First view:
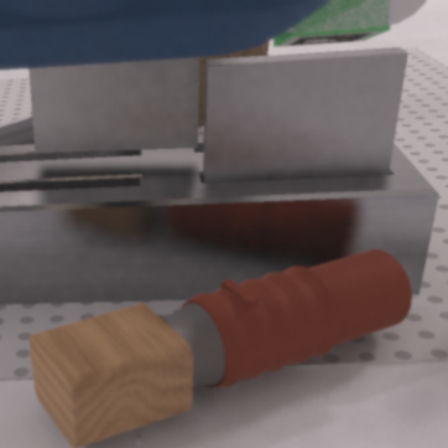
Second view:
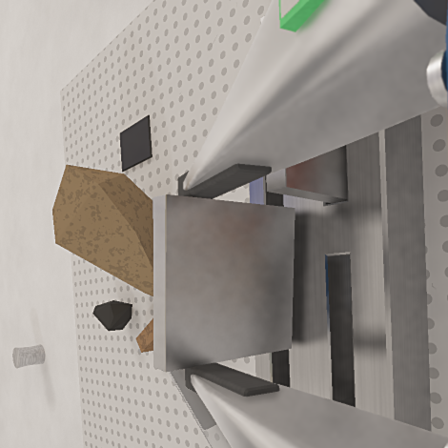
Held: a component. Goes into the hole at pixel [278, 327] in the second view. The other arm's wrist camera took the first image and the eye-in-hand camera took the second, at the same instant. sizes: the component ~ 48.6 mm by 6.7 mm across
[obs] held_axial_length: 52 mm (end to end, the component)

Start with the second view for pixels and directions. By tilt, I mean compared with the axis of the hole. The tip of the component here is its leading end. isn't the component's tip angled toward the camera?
yes
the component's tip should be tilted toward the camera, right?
no
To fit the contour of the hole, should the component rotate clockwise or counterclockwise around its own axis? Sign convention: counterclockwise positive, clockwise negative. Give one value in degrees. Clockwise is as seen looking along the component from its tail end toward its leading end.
4.6
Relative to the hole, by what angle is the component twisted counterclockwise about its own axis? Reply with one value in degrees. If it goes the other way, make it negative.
-4.6
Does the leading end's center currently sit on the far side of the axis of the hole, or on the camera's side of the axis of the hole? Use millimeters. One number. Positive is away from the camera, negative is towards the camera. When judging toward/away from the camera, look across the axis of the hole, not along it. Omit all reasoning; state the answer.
-8.7
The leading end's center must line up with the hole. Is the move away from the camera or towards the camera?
Away
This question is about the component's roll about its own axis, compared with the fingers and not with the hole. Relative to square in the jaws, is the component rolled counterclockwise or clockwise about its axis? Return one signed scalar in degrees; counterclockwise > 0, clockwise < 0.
-4.6
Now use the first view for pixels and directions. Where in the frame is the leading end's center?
(116, 148)
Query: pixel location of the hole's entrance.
(60, 154)
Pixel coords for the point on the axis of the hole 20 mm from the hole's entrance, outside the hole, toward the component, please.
(55, 90)
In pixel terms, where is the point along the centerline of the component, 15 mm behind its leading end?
(114, 97)
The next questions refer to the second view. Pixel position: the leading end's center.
(286, 278)
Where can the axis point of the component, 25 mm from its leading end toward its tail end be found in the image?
(232, 280)
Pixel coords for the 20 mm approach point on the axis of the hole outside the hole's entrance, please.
(241, 332)
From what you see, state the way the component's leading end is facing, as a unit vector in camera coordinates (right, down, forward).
[0.80, -0.04, 0.59]
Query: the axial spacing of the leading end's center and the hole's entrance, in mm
3.6
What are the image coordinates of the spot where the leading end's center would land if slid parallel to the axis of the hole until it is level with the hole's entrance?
(292, 278)
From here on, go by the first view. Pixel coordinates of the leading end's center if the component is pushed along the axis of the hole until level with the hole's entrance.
(116, 159)
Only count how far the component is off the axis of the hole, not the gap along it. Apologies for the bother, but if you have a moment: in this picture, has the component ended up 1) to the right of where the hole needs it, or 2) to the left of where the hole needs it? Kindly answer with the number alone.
1
